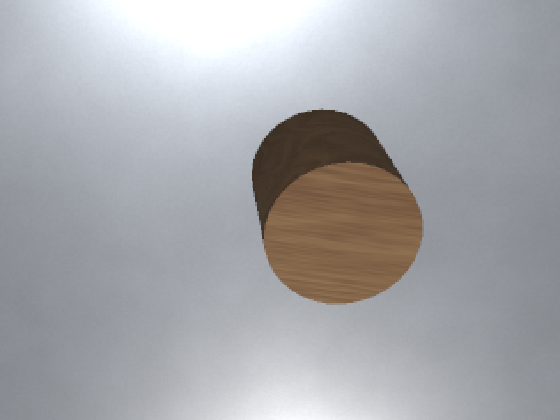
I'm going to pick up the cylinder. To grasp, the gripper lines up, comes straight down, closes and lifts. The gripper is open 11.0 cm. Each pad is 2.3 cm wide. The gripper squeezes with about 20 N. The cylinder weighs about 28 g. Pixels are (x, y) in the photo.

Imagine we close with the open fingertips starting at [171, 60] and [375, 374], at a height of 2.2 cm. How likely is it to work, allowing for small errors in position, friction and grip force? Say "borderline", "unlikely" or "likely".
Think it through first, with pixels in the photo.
Way in: clear.
The fingers overlap it by 1.8 cm from their tips.
Width at the pads: 3.6 cm
Once gripped, the pads press on it about 15° from head-on.
Weight: about 28 g
Center of mass: [329, 201], 1.2 cm horizontally from the middle of where it's gripped
The pads can hold that.
Answer: likely
